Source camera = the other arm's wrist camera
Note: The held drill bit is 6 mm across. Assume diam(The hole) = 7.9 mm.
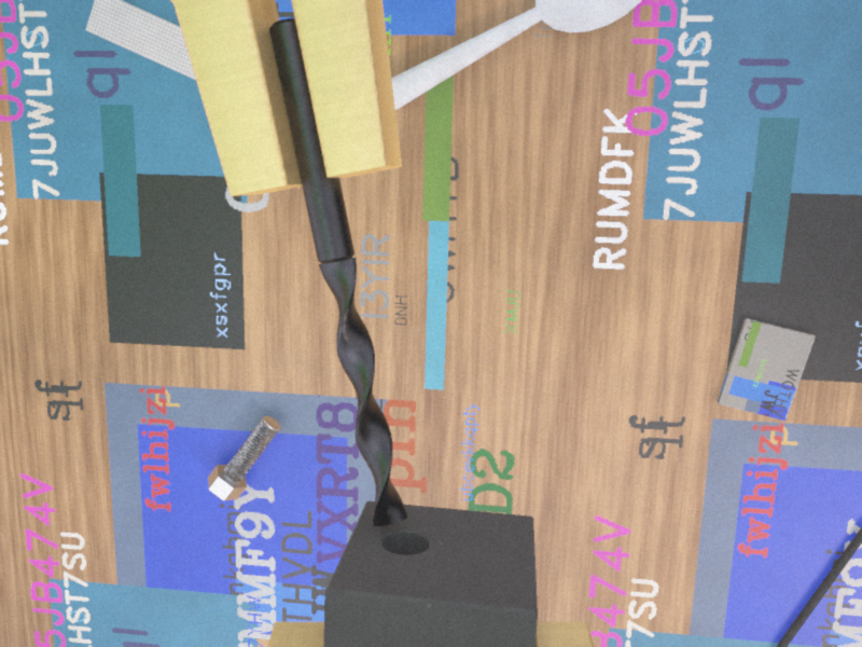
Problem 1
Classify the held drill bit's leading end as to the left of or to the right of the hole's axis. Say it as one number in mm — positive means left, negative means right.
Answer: 2.6

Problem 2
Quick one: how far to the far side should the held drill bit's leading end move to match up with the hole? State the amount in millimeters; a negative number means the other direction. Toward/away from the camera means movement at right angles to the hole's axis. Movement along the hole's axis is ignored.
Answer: -3.5

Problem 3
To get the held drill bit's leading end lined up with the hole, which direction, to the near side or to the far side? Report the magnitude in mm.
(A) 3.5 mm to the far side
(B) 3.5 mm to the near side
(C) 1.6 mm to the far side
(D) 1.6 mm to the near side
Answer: B

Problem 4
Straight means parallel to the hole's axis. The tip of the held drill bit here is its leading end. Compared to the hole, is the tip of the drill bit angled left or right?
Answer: Right.

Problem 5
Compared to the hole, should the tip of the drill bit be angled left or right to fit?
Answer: Left.

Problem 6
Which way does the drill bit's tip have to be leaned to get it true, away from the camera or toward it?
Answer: Away
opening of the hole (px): (405, 542)
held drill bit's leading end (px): (390, 521)
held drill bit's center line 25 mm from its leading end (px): (361, 379)
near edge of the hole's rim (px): (405, 554)
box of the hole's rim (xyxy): [381, 530, 429, 554]
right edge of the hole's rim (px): (429, 542)
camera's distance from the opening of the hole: 13.0 cm
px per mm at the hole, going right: 6.1
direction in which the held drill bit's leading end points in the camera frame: [0.18, 0.97, 0.17]
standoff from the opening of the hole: 1.9 mm
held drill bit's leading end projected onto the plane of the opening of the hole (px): (390, 531)
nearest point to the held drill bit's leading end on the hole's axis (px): (406, 531)
